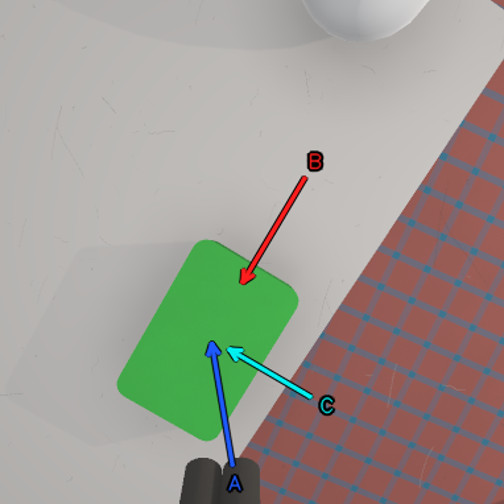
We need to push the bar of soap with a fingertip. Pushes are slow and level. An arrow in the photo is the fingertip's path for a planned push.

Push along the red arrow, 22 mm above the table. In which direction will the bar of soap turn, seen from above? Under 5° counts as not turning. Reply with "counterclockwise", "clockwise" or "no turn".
no turn
